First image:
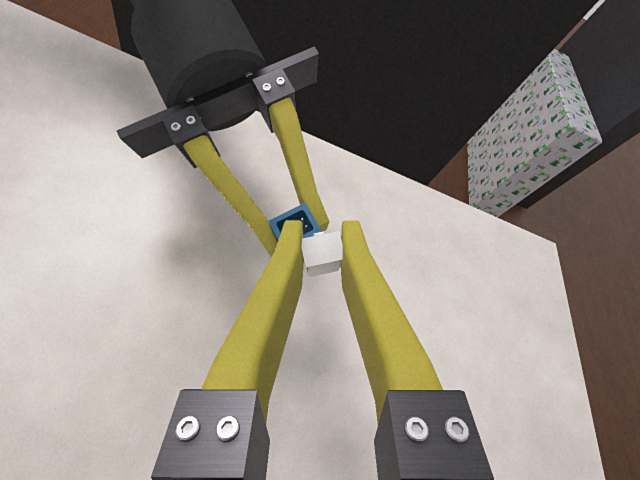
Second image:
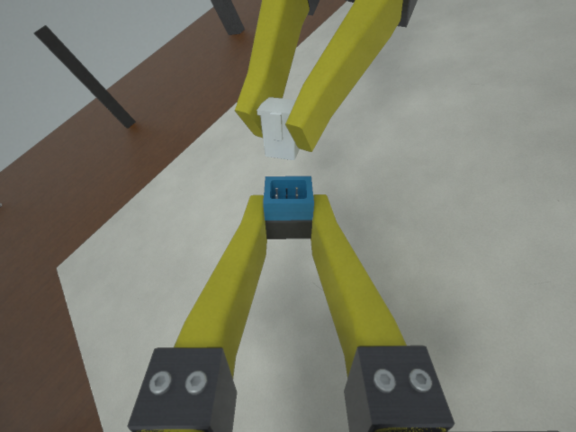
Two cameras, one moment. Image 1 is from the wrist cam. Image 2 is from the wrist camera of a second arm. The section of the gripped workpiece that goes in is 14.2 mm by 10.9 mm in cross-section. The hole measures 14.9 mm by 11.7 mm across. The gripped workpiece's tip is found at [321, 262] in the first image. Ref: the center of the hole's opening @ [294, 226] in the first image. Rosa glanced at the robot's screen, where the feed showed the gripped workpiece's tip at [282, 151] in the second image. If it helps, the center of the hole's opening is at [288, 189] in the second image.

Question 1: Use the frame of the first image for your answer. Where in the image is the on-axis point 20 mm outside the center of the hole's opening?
[290, 210]
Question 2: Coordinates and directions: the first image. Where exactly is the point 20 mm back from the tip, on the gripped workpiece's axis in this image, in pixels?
[322, 250]
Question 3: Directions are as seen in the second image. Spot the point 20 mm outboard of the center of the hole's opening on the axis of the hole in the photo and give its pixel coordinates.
[288, 147]
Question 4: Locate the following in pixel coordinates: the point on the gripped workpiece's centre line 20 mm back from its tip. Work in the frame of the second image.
[280, 110]
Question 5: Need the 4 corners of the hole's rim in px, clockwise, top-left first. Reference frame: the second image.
[270, 180], [305, 179], [307, 198], [269, 199]
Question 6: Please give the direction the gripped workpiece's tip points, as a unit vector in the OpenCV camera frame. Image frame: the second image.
[0.03, 0.68, 0.73]
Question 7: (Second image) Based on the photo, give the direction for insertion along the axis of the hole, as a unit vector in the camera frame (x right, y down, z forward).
[0.01, 0.68, 0.73]
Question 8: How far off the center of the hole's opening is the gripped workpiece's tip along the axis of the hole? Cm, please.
0.29 cm
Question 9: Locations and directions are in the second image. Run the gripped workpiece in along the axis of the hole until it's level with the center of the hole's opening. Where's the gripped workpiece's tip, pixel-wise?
[282, 157]
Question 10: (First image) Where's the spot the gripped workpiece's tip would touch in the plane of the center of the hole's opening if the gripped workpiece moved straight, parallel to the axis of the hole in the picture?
[321, 263]
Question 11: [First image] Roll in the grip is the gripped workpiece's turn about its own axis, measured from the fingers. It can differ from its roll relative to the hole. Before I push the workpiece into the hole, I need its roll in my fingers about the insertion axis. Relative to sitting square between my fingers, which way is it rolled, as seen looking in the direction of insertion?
Counterclockwise
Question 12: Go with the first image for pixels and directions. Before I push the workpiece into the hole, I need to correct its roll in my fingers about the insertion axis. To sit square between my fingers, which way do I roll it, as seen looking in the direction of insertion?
Clockwise
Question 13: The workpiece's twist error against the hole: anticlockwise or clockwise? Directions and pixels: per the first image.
The twist error is clockwise.
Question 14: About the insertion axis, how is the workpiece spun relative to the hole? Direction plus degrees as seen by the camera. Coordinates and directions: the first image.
CW 16°
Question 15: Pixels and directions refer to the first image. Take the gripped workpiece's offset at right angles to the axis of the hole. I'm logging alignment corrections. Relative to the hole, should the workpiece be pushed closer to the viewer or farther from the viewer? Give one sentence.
It should be pushed farther from the viewer.
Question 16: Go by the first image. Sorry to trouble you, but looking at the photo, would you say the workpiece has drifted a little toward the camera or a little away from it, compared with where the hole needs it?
toward
